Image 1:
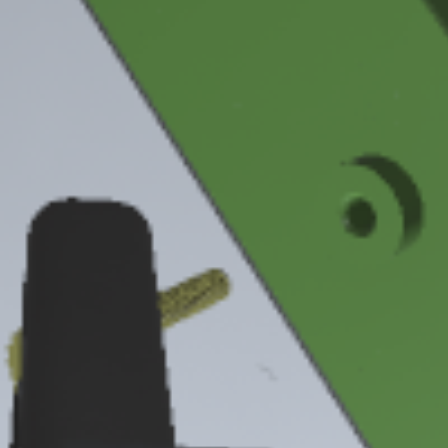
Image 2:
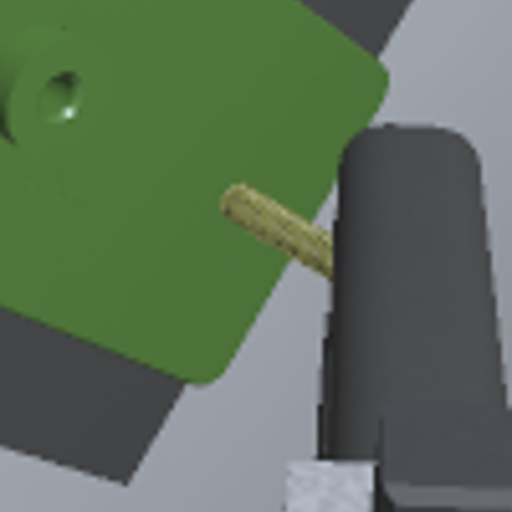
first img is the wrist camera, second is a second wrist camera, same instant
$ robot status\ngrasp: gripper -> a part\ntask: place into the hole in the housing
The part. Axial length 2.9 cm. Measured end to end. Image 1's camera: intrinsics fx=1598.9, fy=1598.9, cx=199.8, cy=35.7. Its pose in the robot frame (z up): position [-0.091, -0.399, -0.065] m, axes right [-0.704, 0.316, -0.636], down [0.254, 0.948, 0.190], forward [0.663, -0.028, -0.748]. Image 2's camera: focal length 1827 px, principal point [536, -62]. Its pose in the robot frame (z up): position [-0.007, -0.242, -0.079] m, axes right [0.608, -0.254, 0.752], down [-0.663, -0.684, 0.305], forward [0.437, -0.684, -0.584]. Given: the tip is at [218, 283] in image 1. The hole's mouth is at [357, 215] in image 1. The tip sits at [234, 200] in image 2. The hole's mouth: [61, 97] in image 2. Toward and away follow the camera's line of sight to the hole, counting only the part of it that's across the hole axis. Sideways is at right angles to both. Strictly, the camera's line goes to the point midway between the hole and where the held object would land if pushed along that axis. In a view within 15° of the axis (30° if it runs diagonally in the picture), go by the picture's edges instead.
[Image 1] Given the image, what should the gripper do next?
It's lined up and straight, so guide it straight in.
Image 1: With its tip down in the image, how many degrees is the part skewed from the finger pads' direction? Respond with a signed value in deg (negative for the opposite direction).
0
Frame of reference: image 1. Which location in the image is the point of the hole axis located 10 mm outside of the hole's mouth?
[312, 237]
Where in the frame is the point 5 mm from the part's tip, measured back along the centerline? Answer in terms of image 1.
[191, 296]
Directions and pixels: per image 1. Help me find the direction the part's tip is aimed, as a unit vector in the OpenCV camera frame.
[0.64, -0.19, 0.75]
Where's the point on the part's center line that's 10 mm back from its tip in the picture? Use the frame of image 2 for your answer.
[302, 240]
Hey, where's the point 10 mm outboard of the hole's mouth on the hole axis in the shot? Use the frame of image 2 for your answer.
[118, 131]
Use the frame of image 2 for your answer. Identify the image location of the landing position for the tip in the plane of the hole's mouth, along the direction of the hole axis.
[61, 97]
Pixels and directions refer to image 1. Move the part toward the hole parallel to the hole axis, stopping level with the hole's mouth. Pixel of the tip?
[357, 215]
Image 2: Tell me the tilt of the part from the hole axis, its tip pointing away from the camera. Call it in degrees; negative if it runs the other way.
0
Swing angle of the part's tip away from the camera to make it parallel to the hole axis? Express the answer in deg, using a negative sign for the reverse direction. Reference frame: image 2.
0
